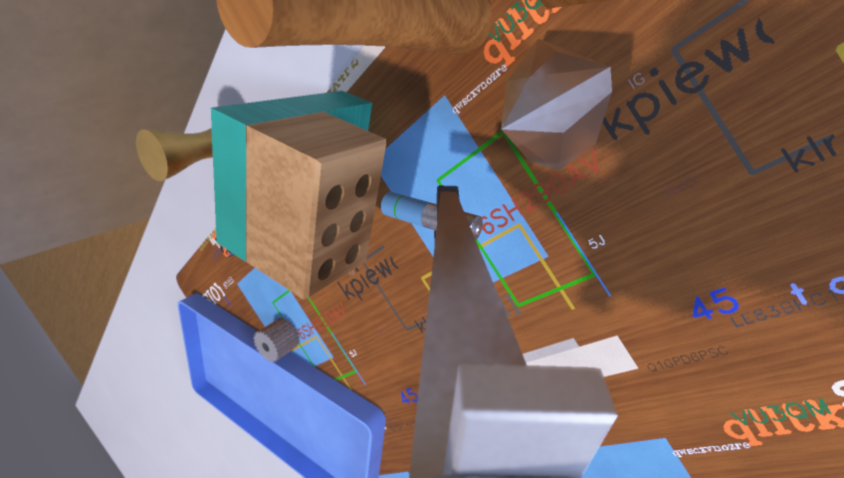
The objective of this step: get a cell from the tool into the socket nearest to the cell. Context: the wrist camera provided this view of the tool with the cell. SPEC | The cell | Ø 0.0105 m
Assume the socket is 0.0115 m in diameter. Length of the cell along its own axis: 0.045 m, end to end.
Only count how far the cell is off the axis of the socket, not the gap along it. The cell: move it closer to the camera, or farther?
Farther

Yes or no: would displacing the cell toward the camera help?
No

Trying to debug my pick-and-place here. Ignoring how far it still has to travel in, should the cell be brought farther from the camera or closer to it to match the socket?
Farther

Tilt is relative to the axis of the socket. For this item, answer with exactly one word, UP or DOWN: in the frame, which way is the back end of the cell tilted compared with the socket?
UP

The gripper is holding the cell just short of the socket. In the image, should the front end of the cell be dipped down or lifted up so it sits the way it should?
up

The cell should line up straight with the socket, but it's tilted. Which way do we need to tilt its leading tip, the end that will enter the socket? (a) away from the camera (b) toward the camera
b

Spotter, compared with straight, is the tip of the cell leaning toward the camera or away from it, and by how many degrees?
Away from the camera, 9°

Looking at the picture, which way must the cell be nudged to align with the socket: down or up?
Up
